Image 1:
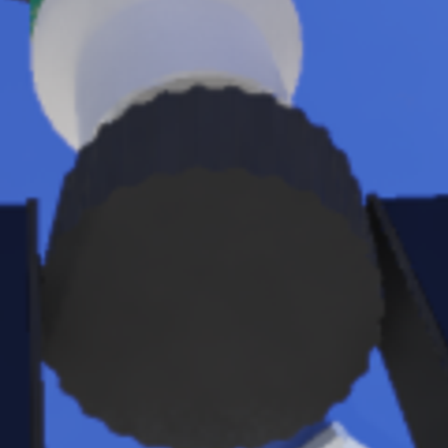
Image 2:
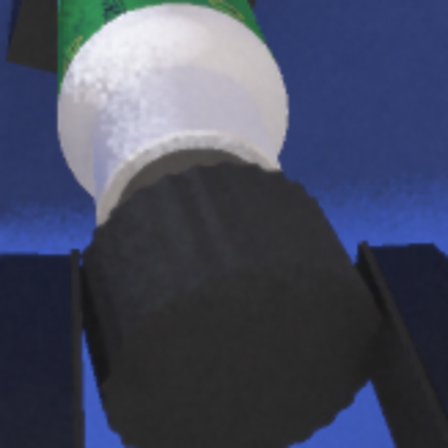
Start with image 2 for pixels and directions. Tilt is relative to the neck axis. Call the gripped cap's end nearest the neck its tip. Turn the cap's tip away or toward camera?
away

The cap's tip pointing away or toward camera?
toward

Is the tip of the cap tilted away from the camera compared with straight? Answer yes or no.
no

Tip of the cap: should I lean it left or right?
Right.
